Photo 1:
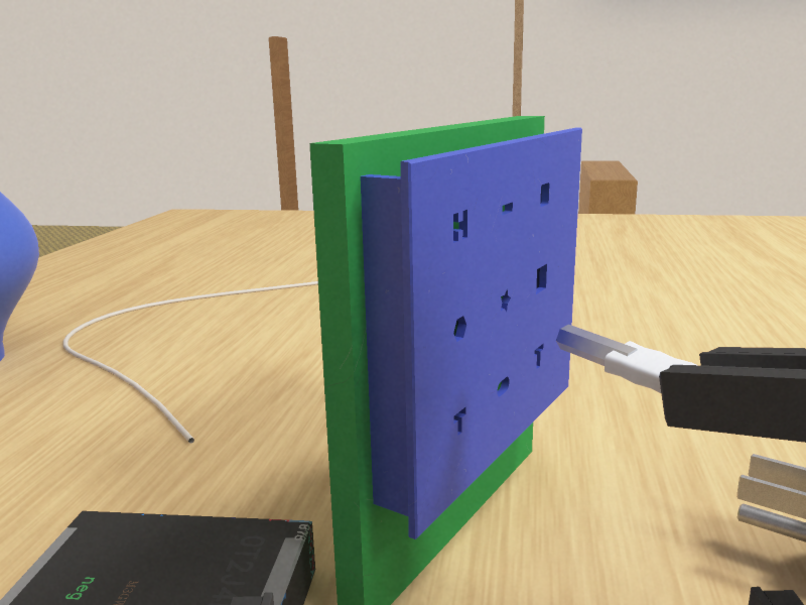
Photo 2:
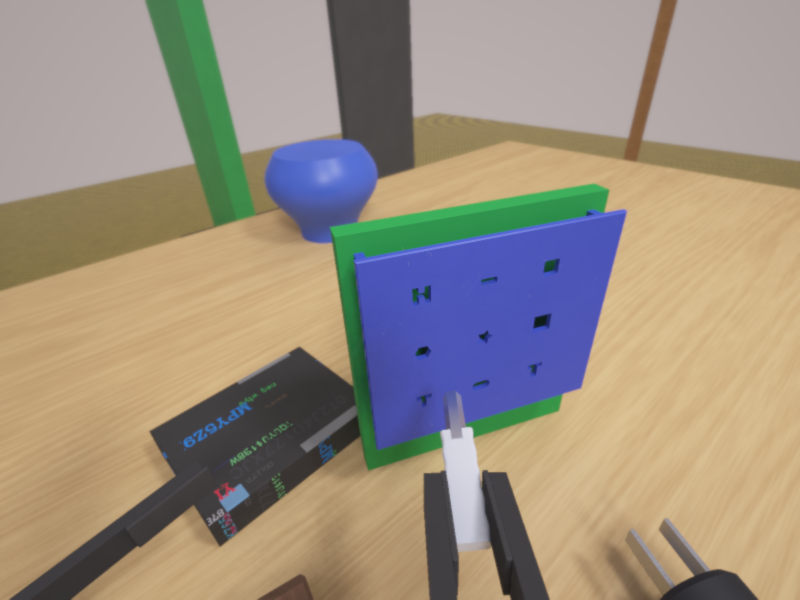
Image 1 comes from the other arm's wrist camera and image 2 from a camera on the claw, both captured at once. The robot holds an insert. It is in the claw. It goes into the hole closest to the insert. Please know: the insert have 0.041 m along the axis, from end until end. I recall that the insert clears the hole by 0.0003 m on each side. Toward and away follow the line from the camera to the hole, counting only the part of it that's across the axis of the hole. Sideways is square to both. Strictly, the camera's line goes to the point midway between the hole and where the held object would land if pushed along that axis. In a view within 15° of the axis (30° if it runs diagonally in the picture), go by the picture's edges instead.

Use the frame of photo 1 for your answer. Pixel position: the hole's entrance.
[460, 328]
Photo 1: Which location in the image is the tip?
[563, 336]
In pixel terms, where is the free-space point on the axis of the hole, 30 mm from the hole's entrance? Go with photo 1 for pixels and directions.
[595, 354]
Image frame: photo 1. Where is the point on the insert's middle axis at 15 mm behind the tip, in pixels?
[628, 360]
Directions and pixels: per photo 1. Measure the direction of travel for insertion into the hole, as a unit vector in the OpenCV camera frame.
[-0.84, -0.15, 0.52]
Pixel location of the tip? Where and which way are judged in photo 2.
[451, 396]
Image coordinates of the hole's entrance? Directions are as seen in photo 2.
[423, 353]
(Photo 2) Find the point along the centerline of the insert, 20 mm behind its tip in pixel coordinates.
[459, 458]
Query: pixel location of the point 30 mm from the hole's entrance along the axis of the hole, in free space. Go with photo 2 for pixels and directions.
[461, 418]
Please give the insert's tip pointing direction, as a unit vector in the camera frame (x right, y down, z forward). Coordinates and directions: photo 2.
[0.00, -0.58, 0.82]
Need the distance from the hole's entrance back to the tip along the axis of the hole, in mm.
23.6
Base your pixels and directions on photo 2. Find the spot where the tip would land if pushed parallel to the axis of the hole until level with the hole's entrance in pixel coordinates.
[422, 347]
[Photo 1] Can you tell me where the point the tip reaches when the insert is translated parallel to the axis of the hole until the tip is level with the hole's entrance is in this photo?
[459, 317]
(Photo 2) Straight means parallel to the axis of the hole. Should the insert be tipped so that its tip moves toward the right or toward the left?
Its tip should move toward the left.
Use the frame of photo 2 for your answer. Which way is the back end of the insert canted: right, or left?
It's canted left.
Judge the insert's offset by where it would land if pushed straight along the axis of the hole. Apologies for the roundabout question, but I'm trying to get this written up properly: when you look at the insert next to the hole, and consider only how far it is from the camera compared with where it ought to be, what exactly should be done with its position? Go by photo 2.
Move it farther from the camera
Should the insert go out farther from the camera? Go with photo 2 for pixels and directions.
Yes
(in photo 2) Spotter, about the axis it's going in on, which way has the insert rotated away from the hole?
Counterclockwise
